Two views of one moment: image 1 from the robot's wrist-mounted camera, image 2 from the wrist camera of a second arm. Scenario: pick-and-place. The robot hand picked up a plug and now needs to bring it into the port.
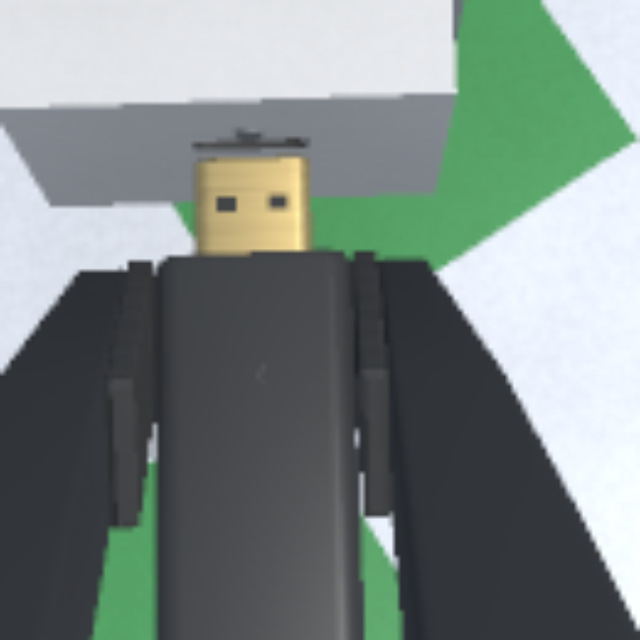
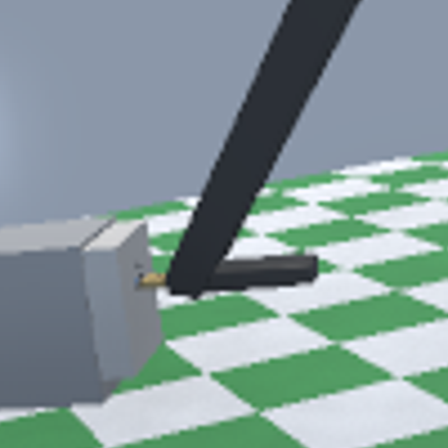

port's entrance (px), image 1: (251, 144)
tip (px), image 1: (251, 160)
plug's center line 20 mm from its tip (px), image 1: (257, 451)
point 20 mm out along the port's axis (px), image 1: (256, 434)
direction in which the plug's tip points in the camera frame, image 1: [-0.05, -0.92, 0.38]
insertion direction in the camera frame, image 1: [-0.04, -0.92, 0.38]
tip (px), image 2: (144, 281)
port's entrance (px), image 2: (140, 282)
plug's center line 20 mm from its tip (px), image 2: (224, 275)
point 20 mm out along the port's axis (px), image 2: (219, 275)
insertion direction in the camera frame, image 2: [-0.97, 0.06, 0.23]
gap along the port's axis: 1.1 mm
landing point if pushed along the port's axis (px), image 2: (140, 282)
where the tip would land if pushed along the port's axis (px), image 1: (251, 144)

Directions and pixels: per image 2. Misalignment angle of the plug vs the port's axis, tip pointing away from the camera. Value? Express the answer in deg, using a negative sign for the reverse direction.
0
